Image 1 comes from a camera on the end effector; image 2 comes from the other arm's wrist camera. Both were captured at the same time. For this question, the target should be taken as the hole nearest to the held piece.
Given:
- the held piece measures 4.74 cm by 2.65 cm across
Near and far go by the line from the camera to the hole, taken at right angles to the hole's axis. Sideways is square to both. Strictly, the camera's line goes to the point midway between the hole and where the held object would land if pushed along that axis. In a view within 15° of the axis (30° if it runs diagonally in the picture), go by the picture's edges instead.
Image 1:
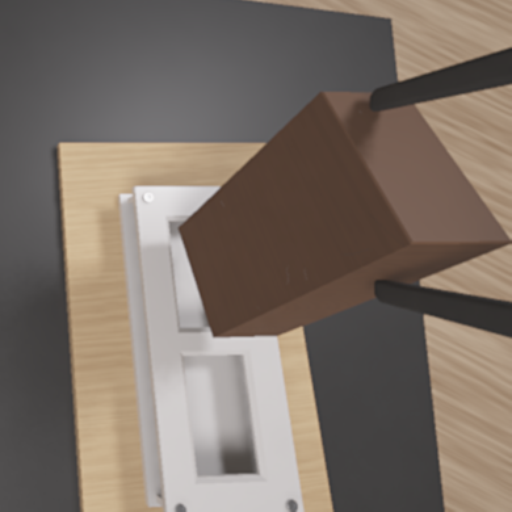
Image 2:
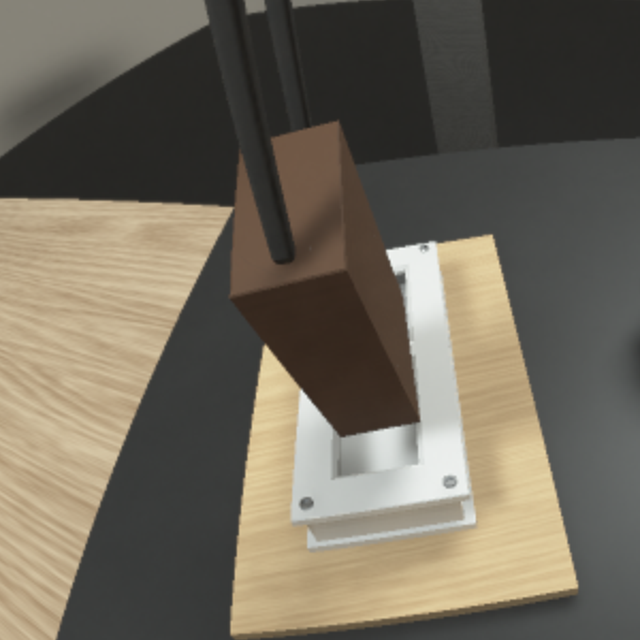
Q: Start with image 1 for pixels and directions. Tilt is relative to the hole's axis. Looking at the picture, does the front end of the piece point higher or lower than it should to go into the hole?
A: lower

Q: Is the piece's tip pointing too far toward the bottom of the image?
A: Yes

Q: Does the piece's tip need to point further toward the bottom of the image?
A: No

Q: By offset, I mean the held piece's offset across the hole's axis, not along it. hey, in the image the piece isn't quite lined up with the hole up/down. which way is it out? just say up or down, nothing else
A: down

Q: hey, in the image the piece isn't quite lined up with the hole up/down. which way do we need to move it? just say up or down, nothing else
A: up

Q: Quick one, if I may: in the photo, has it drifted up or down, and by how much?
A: Down, 4 mm

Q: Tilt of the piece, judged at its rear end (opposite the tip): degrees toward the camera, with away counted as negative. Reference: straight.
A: -3.3°

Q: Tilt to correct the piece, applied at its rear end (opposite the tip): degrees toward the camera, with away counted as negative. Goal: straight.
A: 3.3°

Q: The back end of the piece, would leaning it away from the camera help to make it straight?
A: No

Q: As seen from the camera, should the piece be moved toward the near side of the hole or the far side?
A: far
